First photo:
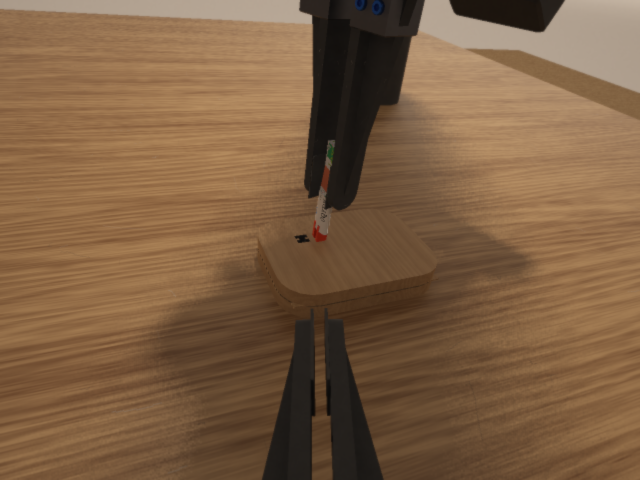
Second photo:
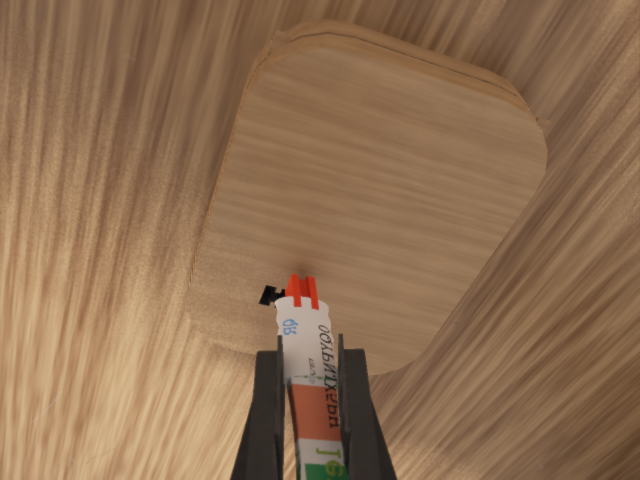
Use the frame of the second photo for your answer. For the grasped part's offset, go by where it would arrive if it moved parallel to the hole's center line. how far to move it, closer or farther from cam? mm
farther, 6.4 mm
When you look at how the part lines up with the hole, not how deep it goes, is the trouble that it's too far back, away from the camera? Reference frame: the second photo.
No
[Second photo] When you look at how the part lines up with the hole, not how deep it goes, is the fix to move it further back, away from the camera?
Yes
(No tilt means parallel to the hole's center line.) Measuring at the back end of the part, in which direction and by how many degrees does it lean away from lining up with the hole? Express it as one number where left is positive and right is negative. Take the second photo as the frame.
-5°
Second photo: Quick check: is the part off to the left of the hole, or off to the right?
It's off to the right.
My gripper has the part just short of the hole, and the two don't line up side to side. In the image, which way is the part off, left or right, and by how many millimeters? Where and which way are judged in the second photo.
Right, 5.5 mm
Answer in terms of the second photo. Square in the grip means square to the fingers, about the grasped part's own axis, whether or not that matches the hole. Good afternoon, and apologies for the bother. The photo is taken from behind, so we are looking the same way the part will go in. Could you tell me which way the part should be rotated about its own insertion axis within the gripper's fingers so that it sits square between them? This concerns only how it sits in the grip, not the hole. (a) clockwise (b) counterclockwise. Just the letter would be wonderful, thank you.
b
